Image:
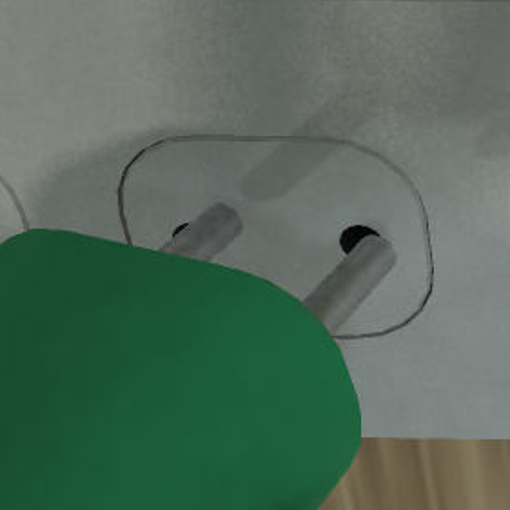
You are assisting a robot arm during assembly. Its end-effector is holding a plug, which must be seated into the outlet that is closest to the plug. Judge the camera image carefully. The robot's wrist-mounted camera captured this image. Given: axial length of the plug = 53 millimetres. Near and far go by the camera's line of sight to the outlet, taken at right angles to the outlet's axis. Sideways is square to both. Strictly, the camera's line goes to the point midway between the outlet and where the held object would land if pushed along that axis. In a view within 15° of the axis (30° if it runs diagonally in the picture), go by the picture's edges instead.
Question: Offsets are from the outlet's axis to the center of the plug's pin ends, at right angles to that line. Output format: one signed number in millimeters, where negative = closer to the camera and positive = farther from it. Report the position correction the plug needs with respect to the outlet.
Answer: 7
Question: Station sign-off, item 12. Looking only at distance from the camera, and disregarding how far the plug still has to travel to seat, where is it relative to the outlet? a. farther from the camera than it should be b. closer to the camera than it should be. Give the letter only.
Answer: b
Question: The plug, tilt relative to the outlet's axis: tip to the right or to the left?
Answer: right
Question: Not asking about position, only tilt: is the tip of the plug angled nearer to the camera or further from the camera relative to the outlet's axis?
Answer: nearer
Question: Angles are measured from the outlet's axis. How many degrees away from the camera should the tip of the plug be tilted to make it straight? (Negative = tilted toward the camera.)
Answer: 10°
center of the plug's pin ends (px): [303, 233]
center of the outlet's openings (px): [278, 242]
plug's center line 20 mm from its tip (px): [174, 356]
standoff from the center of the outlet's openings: 5 mm
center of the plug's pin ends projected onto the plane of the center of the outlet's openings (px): [317, 207]
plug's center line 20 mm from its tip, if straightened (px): [231, 361]
